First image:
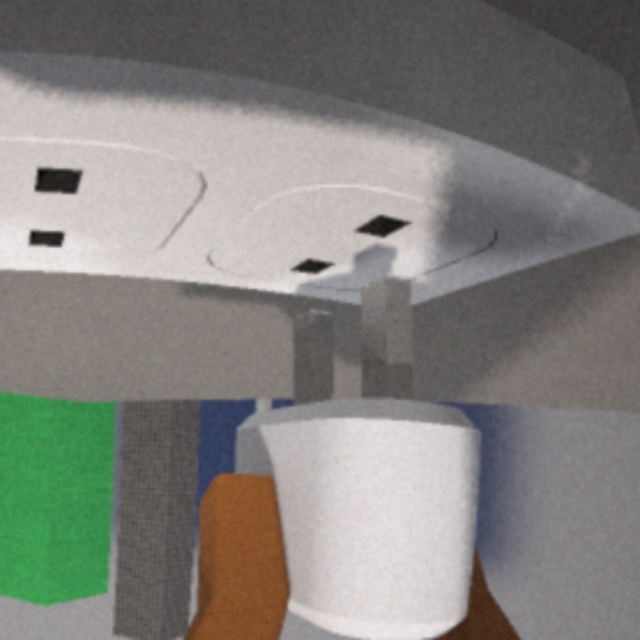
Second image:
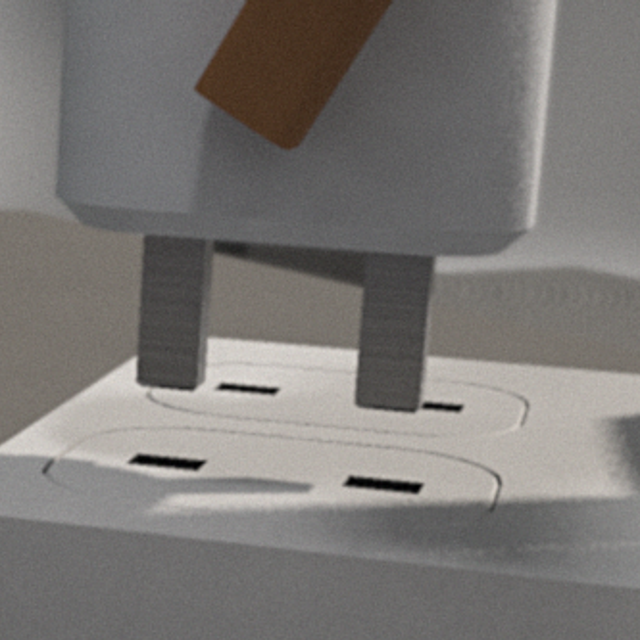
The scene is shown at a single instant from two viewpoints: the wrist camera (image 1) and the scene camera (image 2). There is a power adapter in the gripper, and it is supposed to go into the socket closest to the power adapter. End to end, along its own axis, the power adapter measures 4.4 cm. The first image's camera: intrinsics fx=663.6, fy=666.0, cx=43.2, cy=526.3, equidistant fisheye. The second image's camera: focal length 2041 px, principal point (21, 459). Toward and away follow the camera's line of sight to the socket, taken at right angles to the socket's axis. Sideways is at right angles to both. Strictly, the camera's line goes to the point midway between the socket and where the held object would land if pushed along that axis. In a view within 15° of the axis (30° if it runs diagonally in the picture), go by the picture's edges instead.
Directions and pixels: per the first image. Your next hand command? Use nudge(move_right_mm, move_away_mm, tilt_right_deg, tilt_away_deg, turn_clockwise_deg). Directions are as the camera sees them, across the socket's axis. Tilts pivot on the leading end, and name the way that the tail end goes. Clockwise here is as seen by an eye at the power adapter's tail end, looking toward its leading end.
nudge(0.0, -0.1, 0, 0, 0)
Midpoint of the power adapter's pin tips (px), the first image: (345, 299)
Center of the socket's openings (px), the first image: (343, 248)
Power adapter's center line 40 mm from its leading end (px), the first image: (336, 578)
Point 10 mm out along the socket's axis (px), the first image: (346, 314)
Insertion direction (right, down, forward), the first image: [0.03, -0.99, -0.11]
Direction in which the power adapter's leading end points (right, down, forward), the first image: [0.03, -0.99, -0.10]
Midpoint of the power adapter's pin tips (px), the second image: (277, 397)
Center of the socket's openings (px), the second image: (273, 473)
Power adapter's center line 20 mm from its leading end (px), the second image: (292, 196)
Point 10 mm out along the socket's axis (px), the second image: (280, 376)
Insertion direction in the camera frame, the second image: [-0.04, 0.97, 0.23]
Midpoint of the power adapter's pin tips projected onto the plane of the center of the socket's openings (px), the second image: (272, 473)
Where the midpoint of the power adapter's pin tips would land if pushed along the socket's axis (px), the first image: (343, 248)
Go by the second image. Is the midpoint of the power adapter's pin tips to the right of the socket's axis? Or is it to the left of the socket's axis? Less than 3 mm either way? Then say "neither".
neither
